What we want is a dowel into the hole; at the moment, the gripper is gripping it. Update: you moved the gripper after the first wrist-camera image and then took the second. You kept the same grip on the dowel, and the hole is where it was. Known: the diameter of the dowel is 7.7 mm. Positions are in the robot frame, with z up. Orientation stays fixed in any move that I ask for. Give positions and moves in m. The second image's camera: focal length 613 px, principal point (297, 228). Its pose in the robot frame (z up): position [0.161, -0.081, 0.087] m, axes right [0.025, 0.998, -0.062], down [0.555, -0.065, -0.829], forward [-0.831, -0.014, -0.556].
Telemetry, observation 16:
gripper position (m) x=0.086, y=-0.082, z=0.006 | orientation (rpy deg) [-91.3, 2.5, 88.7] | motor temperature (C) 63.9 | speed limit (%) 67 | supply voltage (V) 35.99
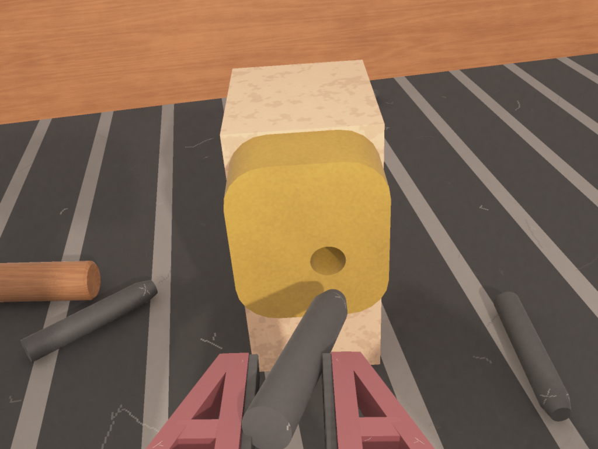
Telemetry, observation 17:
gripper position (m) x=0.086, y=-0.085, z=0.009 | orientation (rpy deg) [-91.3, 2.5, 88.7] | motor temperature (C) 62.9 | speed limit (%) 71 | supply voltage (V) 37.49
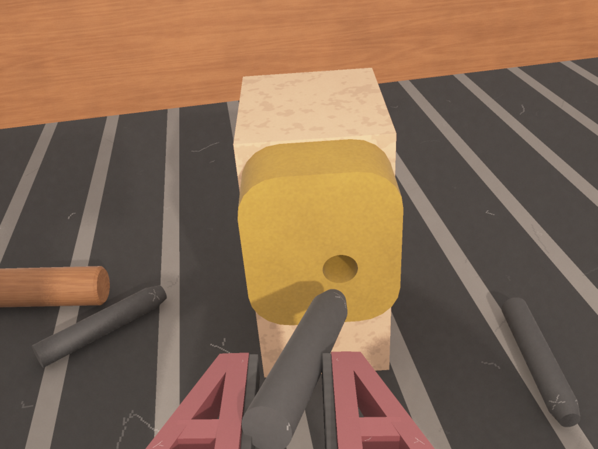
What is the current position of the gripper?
x=0.086, y=-0.085, z=0.009
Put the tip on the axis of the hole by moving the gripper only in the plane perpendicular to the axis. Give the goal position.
x=0.086, y=-0.083, z=0.008
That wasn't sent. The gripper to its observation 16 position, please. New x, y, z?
x=0.086, y=-0.082, z=0.006
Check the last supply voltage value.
37.49 V
